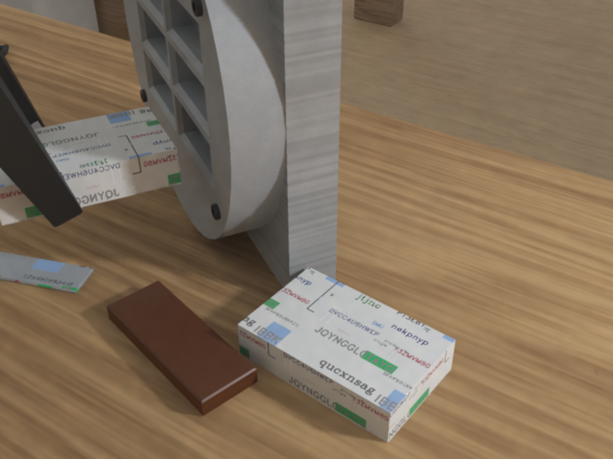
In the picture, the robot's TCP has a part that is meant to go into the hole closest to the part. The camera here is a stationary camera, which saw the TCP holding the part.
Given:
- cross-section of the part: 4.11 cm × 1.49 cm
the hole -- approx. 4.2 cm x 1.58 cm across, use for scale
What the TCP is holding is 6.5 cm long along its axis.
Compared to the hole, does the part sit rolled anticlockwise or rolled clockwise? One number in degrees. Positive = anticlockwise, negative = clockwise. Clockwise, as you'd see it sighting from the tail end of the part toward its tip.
3

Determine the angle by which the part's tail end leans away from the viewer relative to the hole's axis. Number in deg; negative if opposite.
0

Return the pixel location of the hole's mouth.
[193, 139]

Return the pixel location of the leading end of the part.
[164, 143]

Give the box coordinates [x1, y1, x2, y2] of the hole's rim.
[175, 99, 211, 182]

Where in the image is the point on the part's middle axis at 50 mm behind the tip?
[33, 171]

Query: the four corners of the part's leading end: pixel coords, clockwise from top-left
[148, 106], [177, 148], [181, 183], [153, 139]

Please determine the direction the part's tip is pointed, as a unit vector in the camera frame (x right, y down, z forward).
[0.91, -0.25, 0.33]

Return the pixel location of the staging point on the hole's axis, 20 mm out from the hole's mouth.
[143, 150]

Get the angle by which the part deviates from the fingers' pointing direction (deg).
72 degrees

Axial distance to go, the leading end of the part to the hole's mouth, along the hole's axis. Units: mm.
11.1 mm

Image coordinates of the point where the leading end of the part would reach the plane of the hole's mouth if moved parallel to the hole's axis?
[191, 137]

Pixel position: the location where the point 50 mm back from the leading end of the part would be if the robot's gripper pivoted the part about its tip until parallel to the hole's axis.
[33, 171]
